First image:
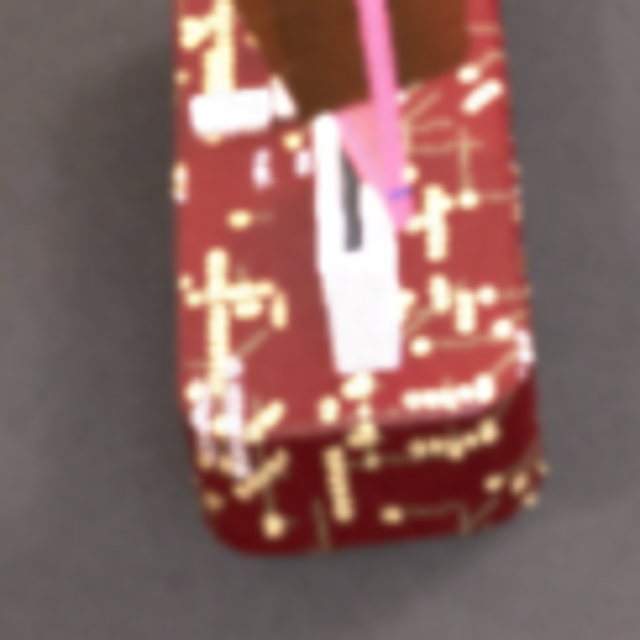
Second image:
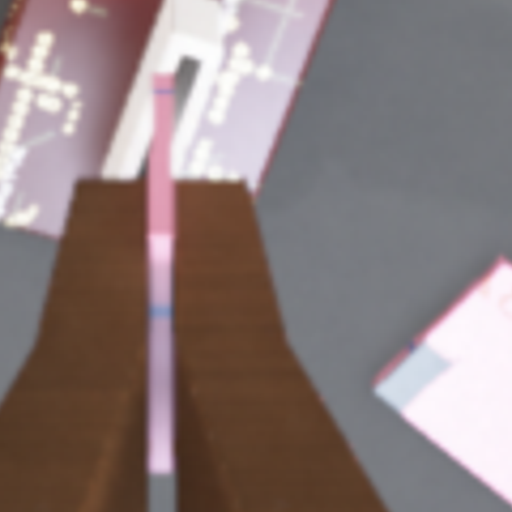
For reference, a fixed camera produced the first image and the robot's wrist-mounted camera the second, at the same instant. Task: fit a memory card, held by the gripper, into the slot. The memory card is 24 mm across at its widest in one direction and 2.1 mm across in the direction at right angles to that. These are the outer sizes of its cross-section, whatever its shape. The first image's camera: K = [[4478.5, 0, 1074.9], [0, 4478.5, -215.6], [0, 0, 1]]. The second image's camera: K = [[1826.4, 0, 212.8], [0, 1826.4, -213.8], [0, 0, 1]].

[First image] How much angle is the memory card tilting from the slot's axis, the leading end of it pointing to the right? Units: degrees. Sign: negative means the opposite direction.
0
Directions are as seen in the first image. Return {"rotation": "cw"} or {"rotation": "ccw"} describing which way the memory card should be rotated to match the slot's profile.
{"rotation": "cw"}
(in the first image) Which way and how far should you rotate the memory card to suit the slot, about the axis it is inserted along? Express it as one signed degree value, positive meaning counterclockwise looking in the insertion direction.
-19°
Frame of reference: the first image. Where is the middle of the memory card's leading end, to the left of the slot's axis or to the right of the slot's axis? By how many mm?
1 mm right
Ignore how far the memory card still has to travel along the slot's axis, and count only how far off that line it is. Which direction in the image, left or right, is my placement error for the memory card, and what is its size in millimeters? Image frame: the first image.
Right, 1 mm
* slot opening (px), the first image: x=348, y=164
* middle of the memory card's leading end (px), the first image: x=355, y=145
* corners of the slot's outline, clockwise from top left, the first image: x=330, y=77, x=357, y=74, x=368, y=254, x=339, y=257
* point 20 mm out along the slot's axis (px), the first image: x=325, y=9
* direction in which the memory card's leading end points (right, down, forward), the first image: [0.00, 0.74, 0.67]
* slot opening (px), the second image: x=155, y=157
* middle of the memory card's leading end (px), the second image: x=162, y=175
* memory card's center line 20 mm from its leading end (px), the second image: x=161, y=281
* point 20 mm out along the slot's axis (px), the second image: x=155, y=253
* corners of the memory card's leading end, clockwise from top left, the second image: x=152, y=70, x=172, y=70, x=172, y=276, x=153, y=276
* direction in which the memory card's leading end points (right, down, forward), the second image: [-0.02, -0.30, 0.96]
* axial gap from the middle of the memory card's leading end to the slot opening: 3 mm
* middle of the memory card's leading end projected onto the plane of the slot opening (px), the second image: x=162, y=163
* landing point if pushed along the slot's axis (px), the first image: x=358, y=165
